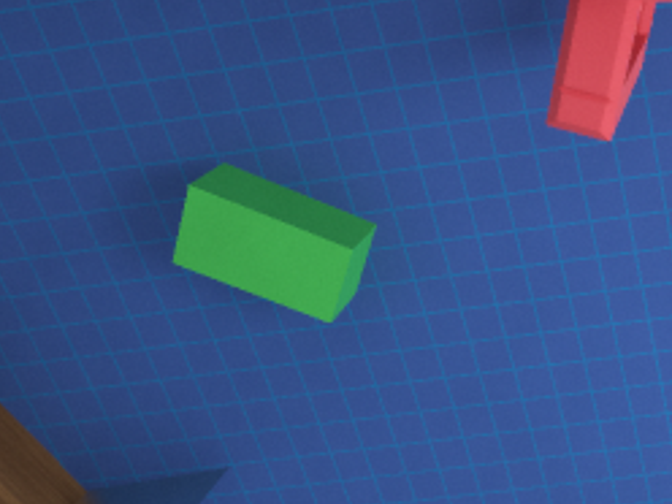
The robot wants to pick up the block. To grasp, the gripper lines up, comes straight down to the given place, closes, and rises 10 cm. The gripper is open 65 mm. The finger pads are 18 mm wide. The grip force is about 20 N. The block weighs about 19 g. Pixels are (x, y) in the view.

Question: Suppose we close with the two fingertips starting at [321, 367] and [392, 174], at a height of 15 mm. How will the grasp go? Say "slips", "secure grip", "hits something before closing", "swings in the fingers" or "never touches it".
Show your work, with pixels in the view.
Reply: Way in: clear.
The fingers overlap it by 5 mm from their tips.
Width at the pads: 24 mm
Once gripped, the pads press on it head-on.
Weight: about 19 g
Center of mass: [277, 243], 19 mm horizontally from the middle of where it's gripped
The pads can hold that.
Answer: secure grip
